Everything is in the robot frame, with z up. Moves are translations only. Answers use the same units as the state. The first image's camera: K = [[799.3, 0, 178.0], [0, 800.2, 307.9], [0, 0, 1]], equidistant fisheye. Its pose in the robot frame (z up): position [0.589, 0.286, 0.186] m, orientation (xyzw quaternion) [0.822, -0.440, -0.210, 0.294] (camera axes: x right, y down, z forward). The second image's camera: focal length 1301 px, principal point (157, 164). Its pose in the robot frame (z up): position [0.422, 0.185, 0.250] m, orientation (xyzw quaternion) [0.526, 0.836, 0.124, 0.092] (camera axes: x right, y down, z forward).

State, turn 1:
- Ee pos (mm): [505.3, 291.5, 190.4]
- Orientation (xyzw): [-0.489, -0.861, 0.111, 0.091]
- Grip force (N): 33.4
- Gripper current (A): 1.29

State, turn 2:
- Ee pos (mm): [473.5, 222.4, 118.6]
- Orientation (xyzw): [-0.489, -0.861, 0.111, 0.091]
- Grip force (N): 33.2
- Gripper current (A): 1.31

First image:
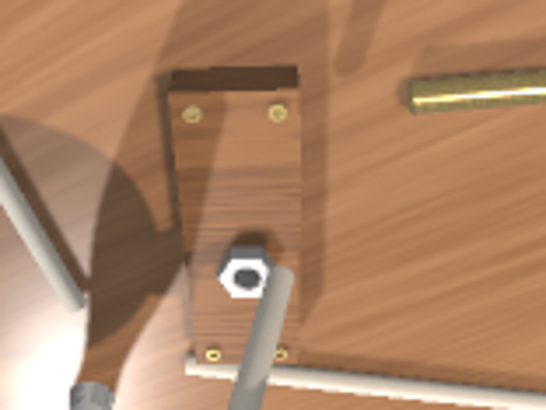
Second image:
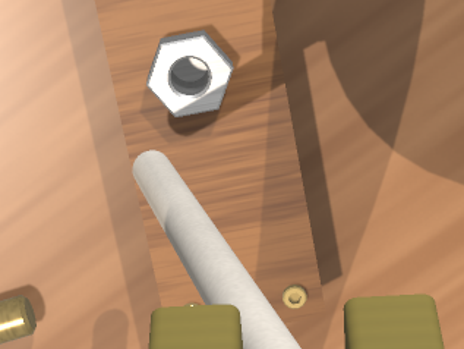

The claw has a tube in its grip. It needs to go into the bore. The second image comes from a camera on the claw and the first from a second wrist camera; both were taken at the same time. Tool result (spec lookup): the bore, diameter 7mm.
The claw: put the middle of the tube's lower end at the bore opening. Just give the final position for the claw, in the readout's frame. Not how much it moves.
[458.7, 222.6, 105.5]
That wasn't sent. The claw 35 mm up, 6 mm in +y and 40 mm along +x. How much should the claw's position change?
[40.0, 6.0, 35.0]
